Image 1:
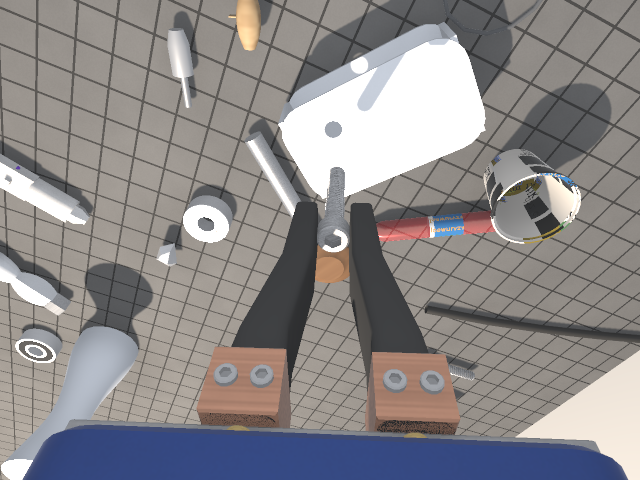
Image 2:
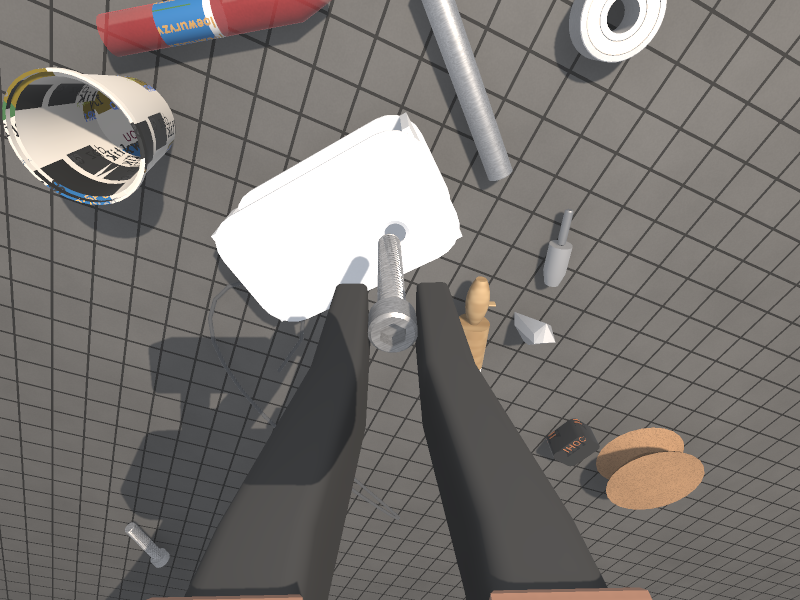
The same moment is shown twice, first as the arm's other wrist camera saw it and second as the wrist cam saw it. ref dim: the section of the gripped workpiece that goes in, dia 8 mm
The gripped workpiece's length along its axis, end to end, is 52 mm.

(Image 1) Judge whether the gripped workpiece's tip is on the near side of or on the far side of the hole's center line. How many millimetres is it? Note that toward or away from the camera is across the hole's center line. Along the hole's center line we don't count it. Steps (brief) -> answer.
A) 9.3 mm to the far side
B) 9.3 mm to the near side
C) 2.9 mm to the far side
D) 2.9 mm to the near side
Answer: Image 1: tip at x=336, y=173, hole at x=333, y=130
Image 2: tip at x=389, y=243, hole at x=395, y=234
Let g be the gap along the axis, d the offset away from image 1's camera, and s the offset to the right in image 1
s ≈ 2.5 mm
In image 1 it looks 19.6 mm out along the axis: 0.39 g + 0.92 d - 0.01 s = 19.6
In image 2 it looks 3.0 mm out along the axis: 0.41 g - 0.91 d - 0.04 s = 3.0
Solving: g = 28.3 mm, d = 9.3 mm
Final answer: A
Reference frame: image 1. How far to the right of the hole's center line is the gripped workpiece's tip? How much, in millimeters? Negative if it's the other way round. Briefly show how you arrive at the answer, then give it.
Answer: Tip at x=336, y=173, hole at x=333, y=130
Gap along the axis ≈ 28.4 mm
Pushed straight in, it lands at x=337, y=147
Its miss has a component of 4.8 px right
Scale that way ≈ 1.94 px/mm
Offset = 4.8 / 1.94 = 2.5 mm
Final answer: 2.5
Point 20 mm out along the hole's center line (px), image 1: x=332, y=147
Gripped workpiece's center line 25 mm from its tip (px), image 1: x=335, y=202
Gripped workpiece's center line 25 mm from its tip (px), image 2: x=390, y=279
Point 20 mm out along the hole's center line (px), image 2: x=395, y=256
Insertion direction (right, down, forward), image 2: [-0.01, -0.53, 0.84]
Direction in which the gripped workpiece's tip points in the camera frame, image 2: [-0.03, -0.53, 0.84]
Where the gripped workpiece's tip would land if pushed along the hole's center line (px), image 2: x=389, y=212
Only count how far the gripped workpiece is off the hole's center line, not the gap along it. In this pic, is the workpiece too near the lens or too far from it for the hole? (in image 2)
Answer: Too near
